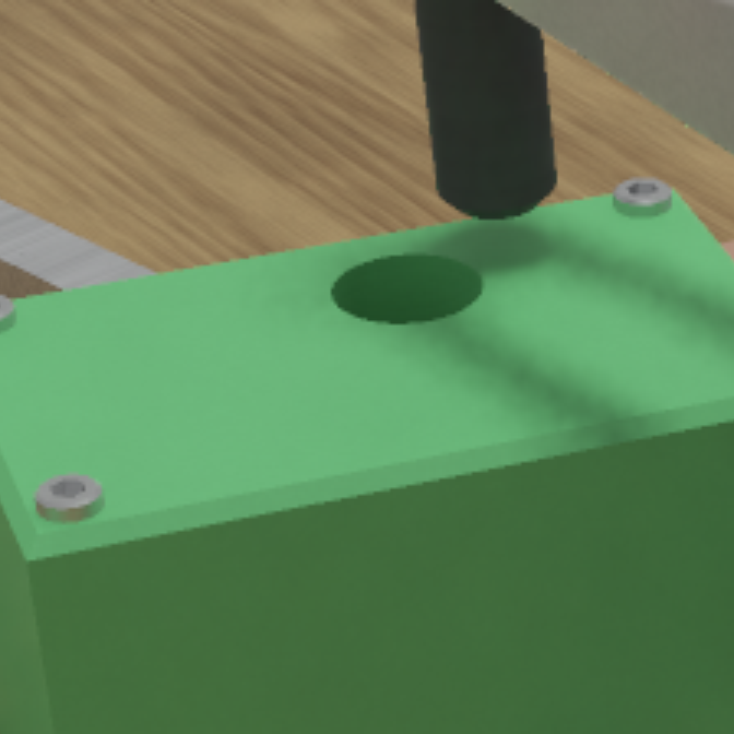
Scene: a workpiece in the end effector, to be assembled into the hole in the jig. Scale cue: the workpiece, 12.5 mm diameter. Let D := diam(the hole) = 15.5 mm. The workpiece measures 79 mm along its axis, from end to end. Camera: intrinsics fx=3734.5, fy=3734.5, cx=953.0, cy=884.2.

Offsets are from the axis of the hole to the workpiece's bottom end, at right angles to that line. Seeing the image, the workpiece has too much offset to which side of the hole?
The right
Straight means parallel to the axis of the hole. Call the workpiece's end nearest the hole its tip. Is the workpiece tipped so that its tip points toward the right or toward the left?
Its tip points toward the right.
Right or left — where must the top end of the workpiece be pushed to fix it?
It must be pushed to the right.
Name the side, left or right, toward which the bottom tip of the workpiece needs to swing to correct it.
left
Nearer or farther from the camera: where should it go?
nearer
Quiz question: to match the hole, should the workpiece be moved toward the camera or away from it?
Toward it
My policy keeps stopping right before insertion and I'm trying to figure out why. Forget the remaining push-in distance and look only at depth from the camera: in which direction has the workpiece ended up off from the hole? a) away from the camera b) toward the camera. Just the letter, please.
a
